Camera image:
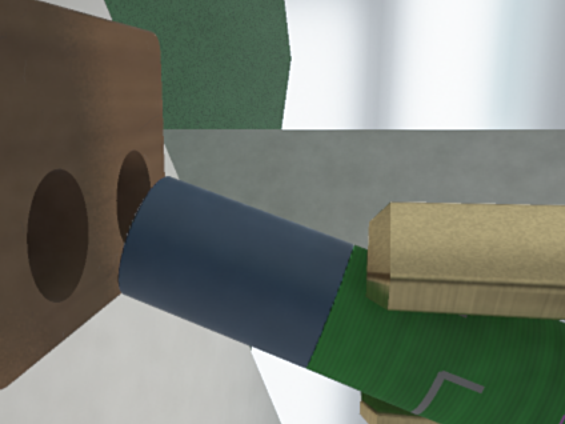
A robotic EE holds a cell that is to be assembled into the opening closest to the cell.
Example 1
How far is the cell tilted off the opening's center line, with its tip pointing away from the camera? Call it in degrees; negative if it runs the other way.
-2

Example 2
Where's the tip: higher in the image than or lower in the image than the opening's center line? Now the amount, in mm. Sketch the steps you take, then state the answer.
Tip at (145, 235), opening at (60, 236)
Gap along the axis ≈ 10.4 mm
Pushed straight in, it lands at (60, 232)
Its miss has a component of 3.9 px up in the image
Scale that way ≈ 8.59 px/mm
Offset = 3.9 / 8.59 = 0.5 mm
So: 0.5 mm higher
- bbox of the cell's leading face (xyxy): [115, 174, 171, 293]
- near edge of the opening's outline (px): (26, 235)
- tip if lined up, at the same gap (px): (145, 239)
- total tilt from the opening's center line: 19 degrees
